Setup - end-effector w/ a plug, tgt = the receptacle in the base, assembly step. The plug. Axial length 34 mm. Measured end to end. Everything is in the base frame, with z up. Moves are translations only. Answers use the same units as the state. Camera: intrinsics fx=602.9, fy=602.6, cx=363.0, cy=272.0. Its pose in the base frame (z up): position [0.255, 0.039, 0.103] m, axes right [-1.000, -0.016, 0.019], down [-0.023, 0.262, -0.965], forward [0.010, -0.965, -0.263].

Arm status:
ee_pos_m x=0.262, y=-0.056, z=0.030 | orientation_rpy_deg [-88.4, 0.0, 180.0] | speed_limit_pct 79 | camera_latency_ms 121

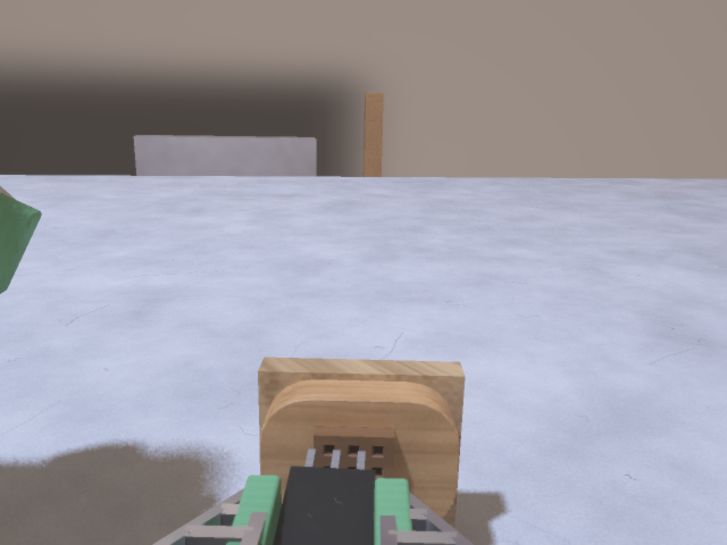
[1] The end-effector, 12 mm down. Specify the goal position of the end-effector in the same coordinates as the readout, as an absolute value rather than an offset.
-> x=0.262, y=-0.056, z=0.018
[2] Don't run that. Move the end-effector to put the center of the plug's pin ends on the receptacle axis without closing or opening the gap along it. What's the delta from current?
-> x=-0.003, y=0.000, z=-0.001
